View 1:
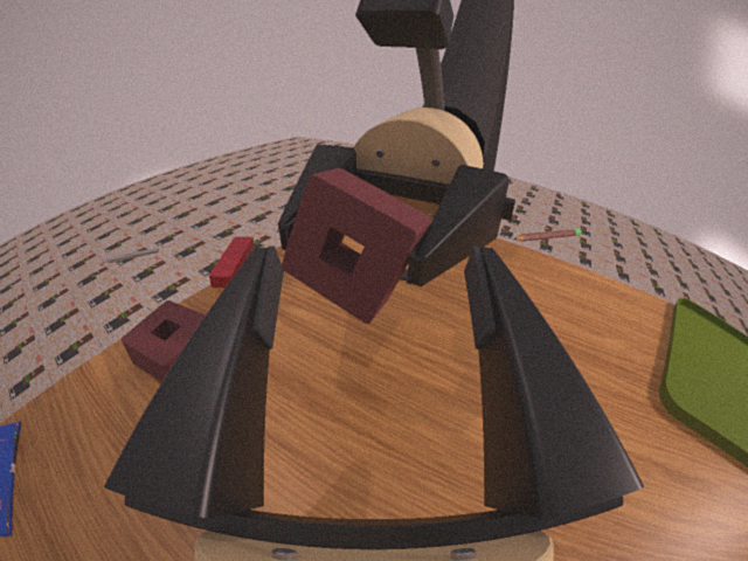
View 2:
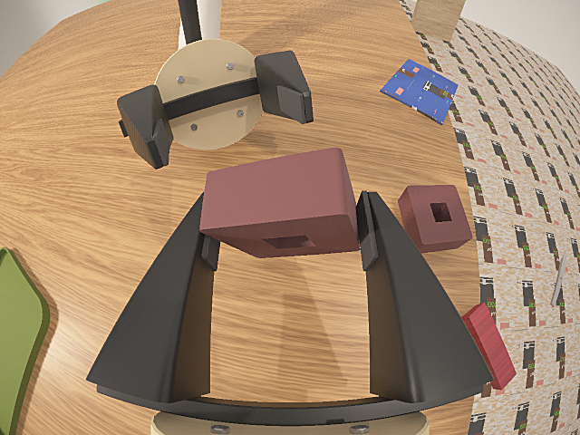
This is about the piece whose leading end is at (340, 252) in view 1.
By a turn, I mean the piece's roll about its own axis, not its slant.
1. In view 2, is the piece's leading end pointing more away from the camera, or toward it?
Away

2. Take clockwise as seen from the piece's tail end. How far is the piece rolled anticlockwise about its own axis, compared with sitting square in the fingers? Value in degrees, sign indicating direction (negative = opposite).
19
